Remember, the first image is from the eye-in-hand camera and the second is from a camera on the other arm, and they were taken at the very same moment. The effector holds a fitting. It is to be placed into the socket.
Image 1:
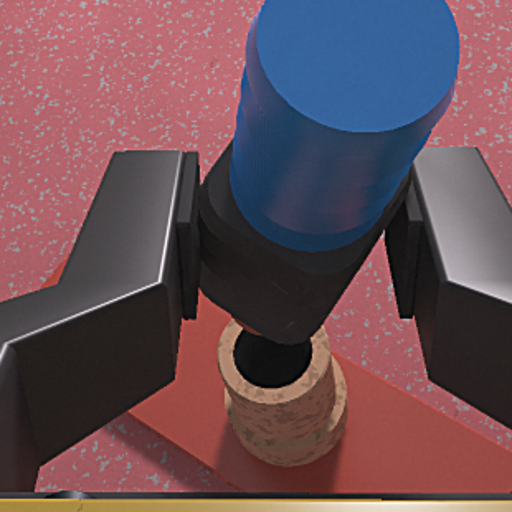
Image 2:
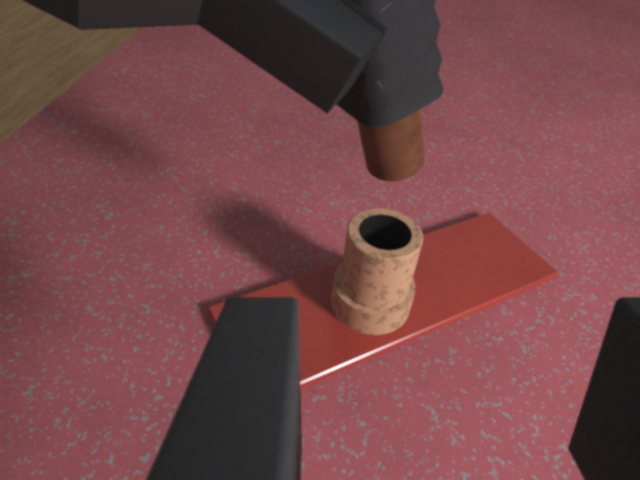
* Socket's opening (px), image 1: (272, 351)
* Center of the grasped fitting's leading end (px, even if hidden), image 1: (267, 294)
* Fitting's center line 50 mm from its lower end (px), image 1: (307, 181)
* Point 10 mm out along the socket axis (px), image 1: (266, 328)
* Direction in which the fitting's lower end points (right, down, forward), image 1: [-0.06, 0.33, 0.94]
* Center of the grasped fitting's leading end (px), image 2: (395, 162)
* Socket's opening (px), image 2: (385, 231)
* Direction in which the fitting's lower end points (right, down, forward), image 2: [0.22, 0.66, 0.72]
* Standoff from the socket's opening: 24.7 mm
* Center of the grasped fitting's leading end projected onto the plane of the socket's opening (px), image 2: (380, 235)
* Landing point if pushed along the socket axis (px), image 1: (283, 353)
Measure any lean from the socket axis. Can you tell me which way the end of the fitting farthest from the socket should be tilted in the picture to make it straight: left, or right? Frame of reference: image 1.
Left
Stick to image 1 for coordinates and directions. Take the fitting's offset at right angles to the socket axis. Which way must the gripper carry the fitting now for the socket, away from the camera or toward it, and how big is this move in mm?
Away from the camera, 1.1 mm.
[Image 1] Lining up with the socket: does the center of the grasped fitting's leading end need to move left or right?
Left
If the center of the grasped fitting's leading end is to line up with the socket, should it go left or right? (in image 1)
Left
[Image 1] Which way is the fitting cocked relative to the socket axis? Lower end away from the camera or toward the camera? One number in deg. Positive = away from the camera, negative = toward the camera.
15
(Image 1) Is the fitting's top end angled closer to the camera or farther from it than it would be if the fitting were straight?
It's angled closer to the camera.
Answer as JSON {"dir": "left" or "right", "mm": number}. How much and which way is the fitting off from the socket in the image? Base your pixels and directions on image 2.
{"dir": "left", "mm": 1.1}
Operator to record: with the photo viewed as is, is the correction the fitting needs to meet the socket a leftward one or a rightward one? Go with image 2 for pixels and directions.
Rightward
